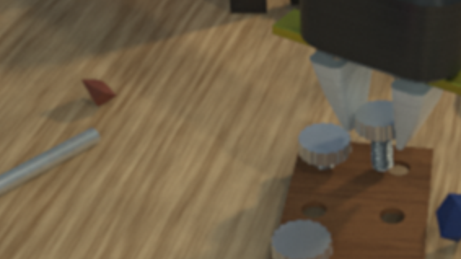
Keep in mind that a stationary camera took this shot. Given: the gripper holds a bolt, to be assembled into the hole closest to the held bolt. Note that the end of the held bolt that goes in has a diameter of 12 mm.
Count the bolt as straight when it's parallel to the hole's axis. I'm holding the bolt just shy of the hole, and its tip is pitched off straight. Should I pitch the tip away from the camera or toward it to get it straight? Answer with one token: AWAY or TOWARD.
AWAY
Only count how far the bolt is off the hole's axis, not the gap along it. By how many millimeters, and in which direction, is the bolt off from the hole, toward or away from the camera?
3 mm toward the camera
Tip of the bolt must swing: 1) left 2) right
1
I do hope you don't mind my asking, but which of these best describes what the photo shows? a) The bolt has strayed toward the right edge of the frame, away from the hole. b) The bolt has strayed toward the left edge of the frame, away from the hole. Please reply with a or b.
b
